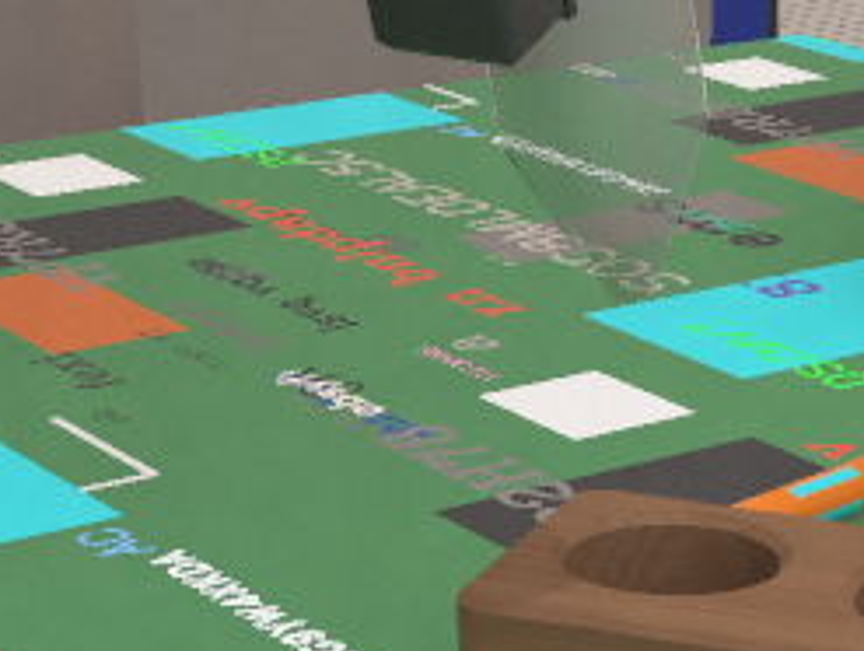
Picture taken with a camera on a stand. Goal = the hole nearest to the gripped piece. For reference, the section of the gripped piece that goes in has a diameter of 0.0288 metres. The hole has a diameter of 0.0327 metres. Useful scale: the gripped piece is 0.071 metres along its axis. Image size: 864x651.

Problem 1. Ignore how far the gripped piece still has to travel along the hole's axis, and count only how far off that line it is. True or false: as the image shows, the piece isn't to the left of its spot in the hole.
False
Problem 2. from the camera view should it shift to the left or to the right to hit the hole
to the right
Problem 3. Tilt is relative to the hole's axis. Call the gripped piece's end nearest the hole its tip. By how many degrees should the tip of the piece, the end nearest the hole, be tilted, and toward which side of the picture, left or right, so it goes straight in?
9° to the left
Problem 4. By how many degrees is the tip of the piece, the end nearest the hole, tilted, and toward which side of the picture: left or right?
9° to the right
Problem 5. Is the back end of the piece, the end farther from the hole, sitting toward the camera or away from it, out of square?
Toward the camera
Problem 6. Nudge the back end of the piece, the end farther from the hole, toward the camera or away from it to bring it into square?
Away from it
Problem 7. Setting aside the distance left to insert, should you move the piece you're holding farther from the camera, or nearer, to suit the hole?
Nearer
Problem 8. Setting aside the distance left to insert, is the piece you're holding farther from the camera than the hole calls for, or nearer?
Farther
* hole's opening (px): (672,551)
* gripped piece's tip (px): (632,288)
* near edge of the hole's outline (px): (673,590)
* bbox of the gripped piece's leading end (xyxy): [607, 274, 657, 302]
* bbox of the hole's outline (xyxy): [564, 513, 781, 591]
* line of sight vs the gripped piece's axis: 58 degrees
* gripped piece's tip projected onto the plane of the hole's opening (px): (631,545)
